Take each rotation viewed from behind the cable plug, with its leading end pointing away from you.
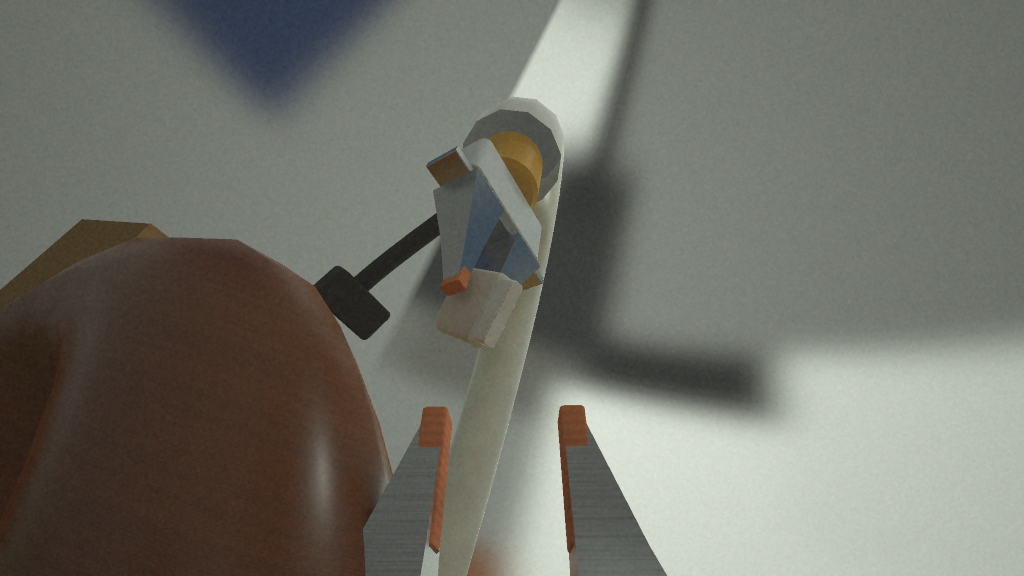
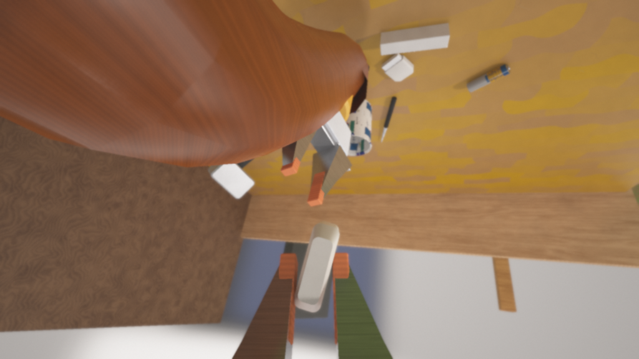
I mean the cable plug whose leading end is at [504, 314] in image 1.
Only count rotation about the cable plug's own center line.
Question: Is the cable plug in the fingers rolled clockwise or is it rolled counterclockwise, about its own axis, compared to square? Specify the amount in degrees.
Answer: Clockwise, 16°
